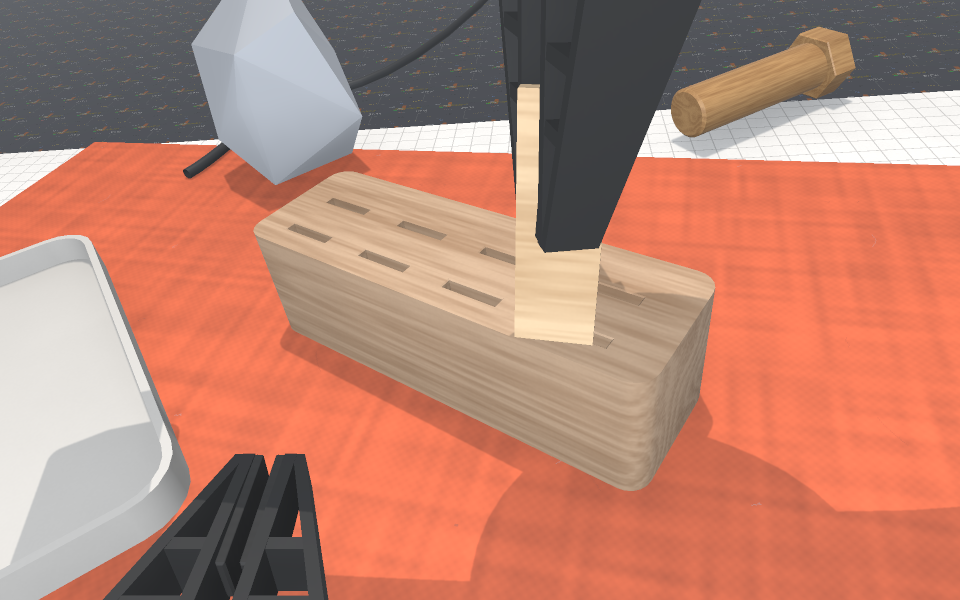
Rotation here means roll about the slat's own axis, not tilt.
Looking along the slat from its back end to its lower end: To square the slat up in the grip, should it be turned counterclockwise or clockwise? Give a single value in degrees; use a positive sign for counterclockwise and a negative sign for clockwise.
24.4
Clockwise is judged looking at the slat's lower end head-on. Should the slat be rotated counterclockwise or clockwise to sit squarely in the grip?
Clockwise
